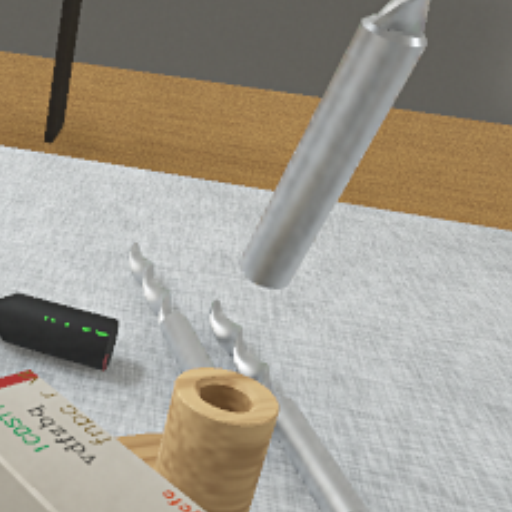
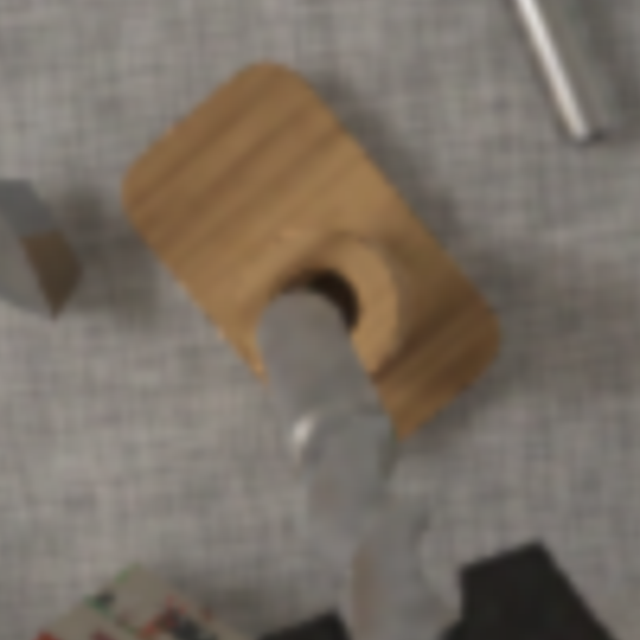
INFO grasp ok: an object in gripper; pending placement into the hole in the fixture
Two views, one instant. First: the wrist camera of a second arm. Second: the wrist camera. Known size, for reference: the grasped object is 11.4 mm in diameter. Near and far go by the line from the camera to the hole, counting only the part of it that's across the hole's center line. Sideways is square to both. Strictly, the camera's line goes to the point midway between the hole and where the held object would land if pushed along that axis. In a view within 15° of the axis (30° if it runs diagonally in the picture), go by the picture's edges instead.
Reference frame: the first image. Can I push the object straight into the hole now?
No. Tilt the object's back end 11 deg left and 11 deg farther from the camera, pivoting on its leading end. Move the object 0.8 mm left and 2.7 mm farther from the camera. Then guide it straight in.
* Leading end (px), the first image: [262, 275]
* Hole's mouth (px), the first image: [226, 394]
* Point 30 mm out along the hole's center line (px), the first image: [257, 278]
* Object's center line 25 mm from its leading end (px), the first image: [314, 178]
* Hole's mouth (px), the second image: [317, 309]
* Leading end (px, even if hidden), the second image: [299, 333]
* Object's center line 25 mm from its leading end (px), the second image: [317, 380]
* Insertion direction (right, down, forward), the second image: [0.03, -0.11, 0.99]
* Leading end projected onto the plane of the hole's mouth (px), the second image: [322, 328]
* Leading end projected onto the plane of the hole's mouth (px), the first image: [228, 400]
